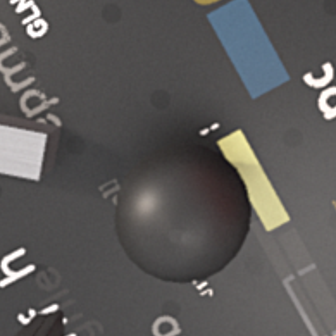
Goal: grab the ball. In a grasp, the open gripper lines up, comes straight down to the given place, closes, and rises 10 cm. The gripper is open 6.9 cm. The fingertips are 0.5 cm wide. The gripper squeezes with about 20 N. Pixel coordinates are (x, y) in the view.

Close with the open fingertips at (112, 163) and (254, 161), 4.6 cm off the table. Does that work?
No.
